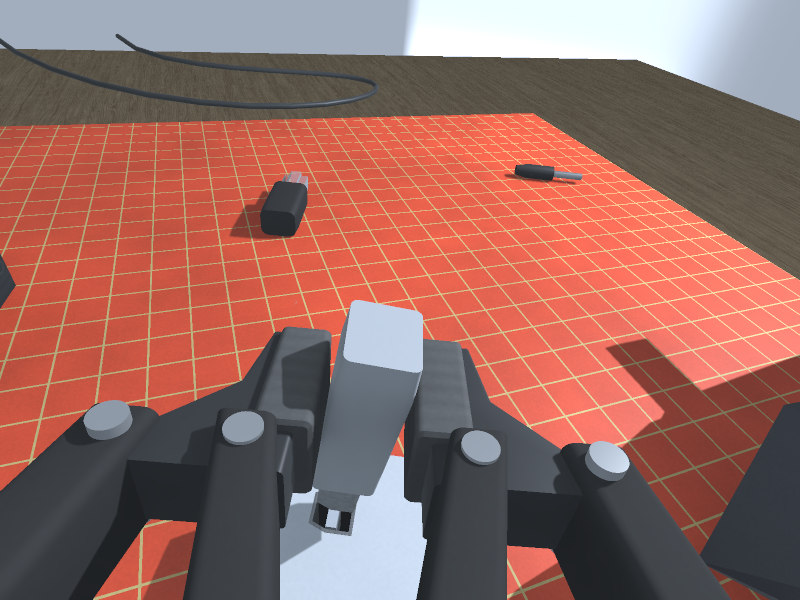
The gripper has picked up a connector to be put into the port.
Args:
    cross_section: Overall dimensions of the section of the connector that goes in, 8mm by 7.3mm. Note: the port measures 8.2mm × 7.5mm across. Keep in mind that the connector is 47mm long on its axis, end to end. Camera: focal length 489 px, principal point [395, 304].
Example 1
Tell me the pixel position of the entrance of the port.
[333, 510]
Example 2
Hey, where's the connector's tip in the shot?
[336, 490]
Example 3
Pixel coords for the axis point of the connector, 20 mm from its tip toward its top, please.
[352, 439]
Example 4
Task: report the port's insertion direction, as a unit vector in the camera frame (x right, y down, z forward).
[-0.09, 0.78, 0.62]
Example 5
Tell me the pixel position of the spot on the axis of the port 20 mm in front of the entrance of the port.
[334, 452]
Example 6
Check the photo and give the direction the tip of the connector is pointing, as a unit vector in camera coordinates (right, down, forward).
[-0.22, 0.70, 0.68]
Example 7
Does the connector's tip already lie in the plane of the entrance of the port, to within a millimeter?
No
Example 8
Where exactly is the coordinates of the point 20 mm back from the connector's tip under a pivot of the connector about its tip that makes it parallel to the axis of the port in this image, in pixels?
[338, 428]
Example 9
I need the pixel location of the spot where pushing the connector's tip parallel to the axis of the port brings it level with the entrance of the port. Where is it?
[336, 505]
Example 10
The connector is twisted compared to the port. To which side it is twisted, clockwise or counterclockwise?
Counterclockwise
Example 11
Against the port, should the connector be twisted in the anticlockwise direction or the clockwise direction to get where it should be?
clockwise
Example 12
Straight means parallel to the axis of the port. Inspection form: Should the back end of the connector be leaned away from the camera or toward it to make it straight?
The back end should be leaned 6° away from the camera.
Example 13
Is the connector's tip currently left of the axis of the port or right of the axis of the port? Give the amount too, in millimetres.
Right, 0.6 mm
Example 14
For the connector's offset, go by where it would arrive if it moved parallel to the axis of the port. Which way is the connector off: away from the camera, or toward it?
away
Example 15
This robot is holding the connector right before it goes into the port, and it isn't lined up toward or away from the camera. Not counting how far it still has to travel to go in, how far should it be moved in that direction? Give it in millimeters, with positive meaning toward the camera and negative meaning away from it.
+0.9 mm
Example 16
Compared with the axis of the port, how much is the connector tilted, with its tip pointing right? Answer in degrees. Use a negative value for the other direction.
-7
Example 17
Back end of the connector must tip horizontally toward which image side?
Left
